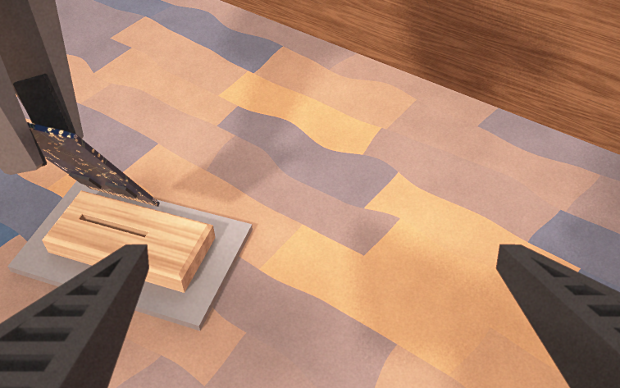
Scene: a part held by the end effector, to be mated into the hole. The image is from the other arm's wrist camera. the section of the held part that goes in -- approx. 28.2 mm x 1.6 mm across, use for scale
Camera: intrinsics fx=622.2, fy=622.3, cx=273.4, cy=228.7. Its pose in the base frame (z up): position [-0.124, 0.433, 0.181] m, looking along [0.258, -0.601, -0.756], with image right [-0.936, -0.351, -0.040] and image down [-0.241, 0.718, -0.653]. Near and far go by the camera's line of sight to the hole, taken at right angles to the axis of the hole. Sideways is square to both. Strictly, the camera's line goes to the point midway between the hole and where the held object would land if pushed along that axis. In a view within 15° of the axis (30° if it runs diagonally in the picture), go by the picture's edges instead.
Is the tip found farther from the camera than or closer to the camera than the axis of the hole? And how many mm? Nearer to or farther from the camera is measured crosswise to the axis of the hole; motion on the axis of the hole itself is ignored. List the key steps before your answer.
Tip at x=124, y=195, hole at x=113, y=225
Gap along the axis ≈ 19.3 mm
Pushed straight in, it lands at x=135, y=230
Its miss has a component of 12.2 px closer to the camera
Scale that way ≈ 1.89 px/mm
Offset = 12.2 / 1.89 = 6.5 mm
=> closer, 6.5 mm

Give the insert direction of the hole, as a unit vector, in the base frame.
[0.00, 0.00, -1.00]

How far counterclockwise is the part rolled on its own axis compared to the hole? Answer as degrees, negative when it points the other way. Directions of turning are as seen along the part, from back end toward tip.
0

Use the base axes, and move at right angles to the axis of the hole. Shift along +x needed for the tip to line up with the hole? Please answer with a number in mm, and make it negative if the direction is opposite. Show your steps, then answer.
Move right ≈ -7.4 mm, along [-0.73, -0.68, 0.00]
Move farther from the camera ≈ 6.5 mm, along [0.68, -0.73, 0.00]
x: -7.4 × -0.73 + 6.5 × 0.68 = 9.8 mm
=> 9.8

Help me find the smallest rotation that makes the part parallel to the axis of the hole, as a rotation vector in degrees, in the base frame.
[27, 0, 0]

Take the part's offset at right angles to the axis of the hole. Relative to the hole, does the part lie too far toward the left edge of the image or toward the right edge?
It lies too far toward the right edge.

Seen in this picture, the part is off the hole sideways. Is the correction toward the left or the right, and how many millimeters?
Toward the left, 7.4 mm

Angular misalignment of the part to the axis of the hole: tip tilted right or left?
right

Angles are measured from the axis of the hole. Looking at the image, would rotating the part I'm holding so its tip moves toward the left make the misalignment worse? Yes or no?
No

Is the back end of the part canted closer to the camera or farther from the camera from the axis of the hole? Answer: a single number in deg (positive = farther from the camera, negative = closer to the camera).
-20

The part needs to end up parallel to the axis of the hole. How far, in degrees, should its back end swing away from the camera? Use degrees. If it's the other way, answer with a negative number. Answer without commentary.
20

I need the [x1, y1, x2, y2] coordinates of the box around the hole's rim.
[78, 213, 148, 236]

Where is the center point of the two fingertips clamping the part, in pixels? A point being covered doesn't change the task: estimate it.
x=46, y=157

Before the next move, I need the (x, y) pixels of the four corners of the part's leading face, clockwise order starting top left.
x=91, y=184, x=160, y=202, x=158, y=207, x=90, y=188

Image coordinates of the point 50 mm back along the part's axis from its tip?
x=50, y=141

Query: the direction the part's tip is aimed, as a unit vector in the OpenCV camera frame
[0.19, 0.26, 0.95]

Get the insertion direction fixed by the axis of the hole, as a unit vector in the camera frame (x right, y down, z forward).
[0.04, 0.65, 0.76]

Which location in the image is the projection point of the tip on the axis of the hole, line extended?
x=100, y=190
